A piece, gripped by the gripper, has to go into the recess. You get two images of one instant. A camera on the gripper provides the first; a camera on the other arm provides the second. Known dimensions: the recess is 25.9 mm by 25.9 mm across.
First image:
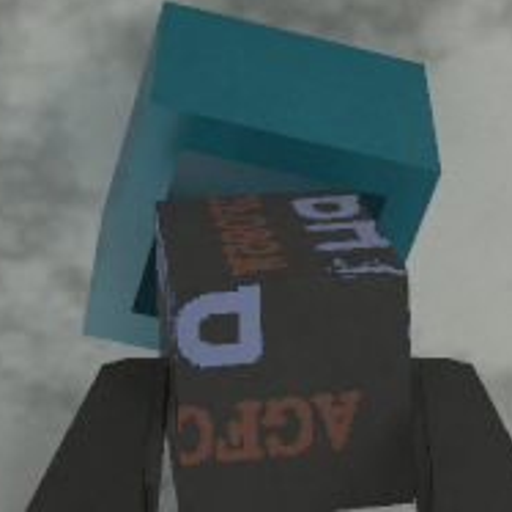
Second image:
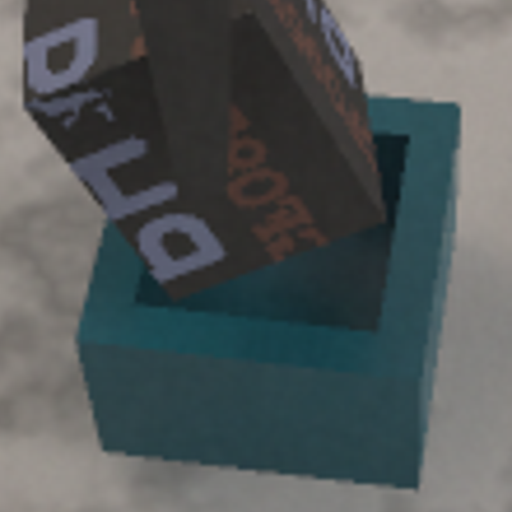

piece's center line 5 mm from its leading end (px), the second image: (249, 149)
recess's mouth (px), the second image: (274, 217)
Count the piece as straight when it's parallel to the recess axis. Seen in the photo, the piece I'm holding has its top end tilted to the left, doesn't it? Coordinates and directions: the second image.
Yes
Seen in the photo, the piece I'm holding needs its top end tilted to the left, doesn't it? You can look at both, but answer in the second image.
No
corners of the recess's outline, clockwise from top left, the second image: (180, 111), (409, 135), (378, 332), (133, 304)
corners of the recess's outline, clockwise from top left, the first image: (181, 148), (387, 196), (326, 355), (130, 312)
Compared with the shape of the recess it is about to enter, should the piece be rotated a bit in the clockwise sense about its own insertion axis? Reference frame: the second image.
Yes
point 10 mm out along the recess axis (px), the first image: (255, 311)
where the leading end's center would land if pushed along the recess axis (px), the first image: (257, 253)
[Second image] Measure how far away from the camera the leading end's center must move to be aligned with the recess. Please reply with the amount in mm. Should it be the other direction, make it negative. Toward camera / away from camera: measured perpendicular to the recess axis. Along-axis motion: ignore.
-0.1
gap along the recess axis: 7.0 mm
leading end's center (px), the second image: (269, 179)
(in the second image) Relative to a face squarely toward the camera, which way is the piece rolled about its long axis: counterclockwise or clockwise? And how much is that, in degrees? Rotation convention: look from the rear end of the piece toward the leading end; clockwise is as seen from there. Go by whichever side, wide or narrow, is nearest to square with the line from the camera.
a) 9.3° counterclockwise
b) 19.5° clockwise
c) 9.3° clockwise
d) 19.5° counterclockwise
b
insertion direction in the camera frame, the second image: [-0.04, 0.57, 0.82]
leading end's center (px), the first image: (256, 292)
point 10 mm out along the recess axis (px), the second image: (270, 161)
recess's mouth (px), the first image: (256, 255)
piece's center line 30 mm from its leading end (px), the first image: (293, 393)
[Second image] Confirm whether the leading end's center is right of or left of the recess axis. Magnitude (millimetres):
left, 0.3 mm
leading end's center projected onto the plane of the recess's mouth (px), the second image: (272, 217)
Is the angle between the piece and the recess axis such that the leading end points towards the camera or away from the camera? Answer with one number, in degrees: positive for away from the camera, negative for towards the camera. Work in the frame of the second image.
-7.6
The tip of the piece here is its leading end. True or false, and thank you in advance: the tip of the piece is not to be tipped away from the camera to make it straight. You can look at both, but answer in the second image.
False
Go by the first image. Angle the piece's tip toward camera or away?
toward
